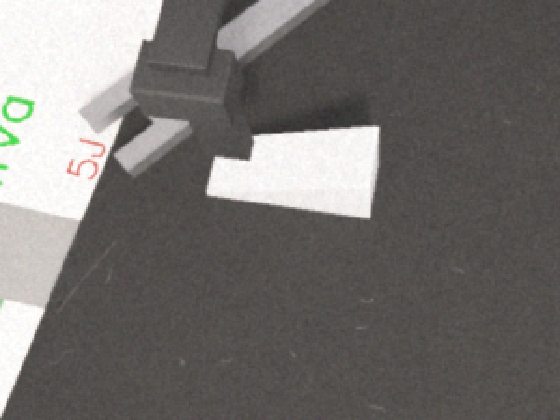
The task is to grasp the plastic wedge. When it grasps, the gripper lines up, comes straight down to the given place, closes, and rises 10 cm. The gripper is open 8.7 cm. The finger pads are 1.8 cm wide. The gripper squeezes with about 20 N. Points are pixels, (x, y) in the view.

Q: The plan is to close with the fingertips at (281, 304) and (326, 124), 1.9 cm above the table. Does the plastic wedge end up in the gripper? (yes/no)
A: yes
